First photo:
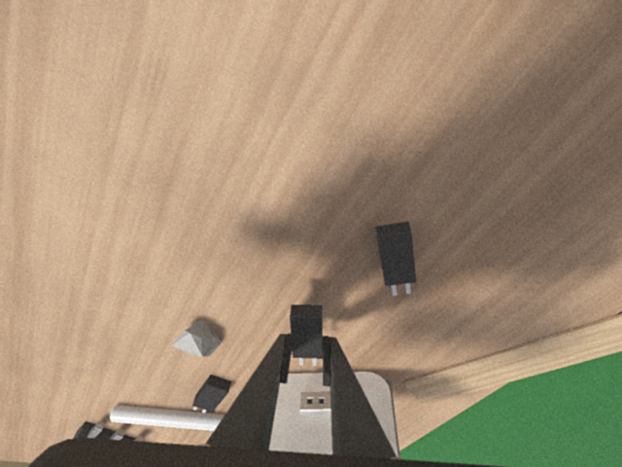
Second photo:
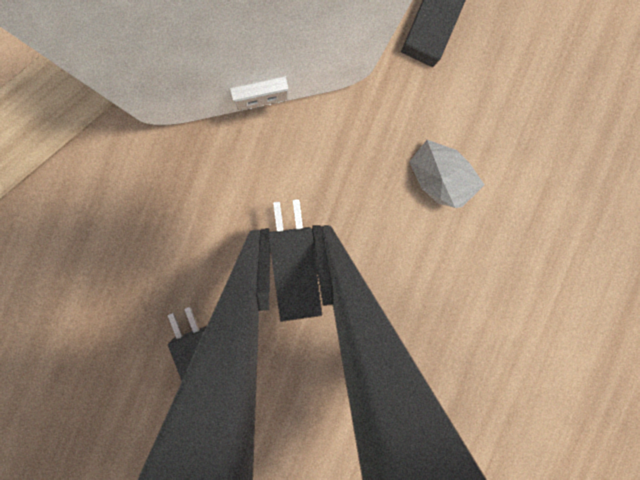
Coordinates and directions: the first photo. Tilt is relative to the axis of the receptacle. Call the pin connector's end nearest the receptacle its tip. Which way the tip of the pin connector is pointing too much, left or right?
It points too much to the left.
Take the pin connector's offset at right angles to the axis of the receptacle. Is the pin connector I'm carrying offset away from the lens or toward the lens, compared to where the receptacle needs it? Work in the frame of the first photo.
It's offset away from the lens.
